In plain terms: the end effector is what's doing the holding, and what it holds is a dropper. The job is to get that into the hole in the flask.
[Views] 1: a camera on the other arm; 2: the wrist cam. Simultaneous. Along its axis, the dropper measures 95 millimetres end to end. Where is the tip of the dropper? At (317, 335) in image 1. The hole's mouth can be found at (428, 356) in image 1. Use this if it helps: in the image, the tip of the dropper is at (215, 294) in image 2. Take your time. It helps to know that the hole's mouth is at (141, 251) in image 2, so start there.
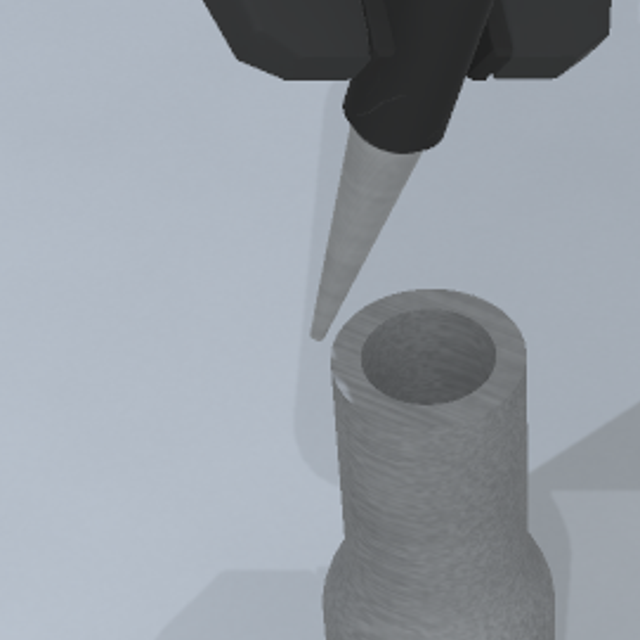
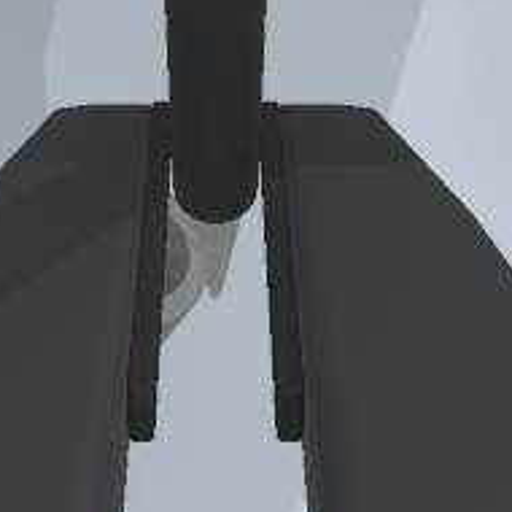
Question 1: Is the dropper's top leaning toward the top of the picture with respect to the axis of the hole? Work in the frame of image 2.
yes
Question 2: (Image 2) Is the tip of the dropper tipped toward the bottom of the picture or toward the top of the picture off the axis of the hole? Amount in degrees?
3° down
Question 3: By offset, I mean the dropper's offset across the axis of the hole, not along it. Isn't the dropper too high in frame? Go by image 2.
No
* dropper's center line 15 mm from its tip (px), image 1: (371, 181)
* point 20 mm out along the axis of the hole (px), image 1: (419, 152)
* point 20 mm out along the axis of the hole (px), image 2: (204, 159)
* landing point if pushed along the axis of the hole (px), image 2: (210, 300)
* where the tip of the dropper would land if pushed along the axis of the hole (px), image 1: (318, 350)
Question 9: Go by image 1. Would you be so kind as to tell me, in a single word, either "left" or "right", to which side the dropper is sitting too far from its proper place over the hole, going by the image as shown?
left
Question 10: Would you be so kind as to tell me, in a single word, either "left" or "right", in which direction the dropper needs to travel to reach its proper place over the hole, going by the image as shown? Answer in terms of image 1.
right
